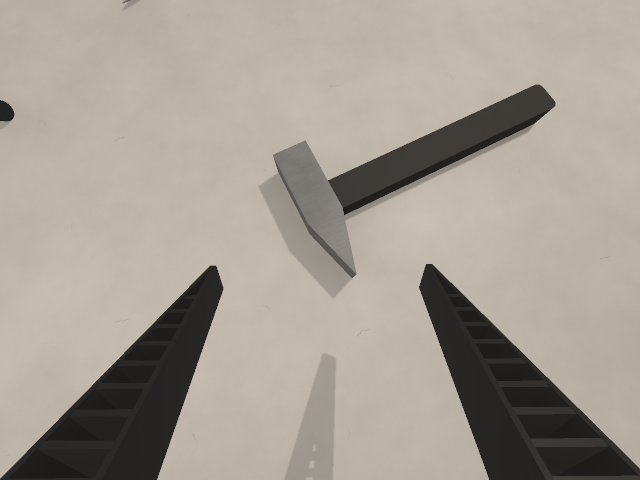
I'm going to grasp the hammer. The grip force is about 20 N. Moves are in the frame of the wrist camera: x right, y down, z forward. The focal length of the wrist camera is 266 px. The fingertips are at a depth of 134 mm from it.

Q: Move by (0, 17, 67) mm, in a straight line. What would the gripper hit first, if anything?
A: Nothing
